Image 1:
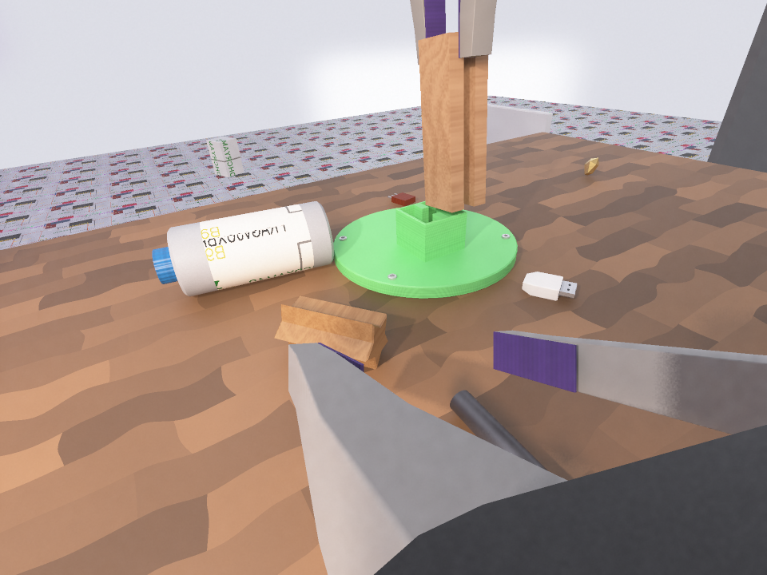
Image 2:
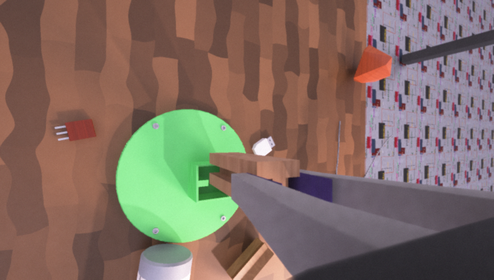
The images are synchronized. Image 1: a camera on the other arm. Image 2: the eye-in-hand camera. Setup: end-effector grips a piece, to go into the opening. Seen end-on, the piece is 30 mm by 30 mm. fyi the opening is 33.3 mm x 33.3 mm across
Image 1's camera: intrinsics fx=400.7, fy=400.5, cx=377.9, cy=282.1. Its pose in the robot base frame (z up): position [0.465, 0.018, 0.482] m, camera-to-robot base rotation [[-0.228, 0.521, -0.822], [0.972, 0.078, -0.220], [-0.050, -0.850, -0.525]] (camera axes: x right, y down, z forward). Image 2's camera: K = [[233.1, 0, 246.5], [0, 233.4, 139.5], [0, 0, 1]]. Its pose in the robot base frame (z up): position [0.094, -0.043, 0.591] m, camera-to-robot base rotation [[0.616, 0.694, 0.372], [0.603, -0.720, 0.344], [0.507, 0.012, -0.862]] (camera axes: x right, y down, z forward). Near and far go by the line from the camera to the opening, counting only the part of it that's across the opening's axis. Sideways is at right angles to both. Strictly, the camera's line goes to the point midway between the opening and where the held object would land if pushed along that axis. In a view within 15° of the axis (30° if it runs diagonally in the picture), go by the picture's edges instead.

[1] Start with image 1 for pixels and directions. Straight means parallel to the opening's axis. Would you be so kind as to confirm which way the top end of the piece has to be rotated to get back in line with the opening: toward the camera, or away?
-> Toward
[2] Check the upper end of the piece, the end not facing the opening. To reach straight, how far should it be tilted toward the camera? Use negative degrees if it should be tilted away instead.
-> 5°
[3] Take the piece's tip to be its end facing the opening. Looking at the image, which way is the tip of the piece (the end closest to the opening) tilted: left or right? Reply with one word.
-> right
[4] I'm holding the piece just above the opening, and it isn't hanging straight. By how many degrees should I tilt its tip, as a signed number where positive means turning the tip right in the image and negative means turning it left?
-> -3°
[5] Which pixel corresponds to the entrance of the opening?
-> [430, 210]
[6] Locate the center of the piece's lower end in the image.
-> [454, 204]
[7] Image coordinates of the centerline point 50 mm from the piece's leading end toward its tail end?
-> [453, 130]
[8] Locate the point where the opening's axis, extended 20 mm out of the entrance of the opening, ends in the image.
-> [431, 183]
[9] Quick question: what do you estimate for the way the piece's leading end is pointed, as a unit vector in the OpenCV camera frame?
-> [0.10, 0.90, 0.43]
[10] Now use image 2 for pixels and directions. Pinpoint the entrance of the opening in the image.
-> [214, 182]
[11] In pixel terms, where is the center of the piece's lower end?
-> [223, 167]
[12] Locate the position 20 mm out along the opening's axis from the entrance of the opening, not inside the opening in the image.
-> [222, 185]
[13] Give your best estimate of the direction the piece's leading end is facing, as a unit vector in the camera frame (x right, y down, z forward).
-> [-0.41, 0.00, 0.91]
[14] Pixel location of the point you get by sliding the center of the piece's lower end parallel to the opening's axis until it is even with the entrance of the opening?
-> [222, 166]
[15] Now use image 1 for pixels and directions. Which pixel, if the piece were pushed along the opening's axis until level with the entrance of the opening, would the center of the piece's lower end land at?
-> [454, 209]
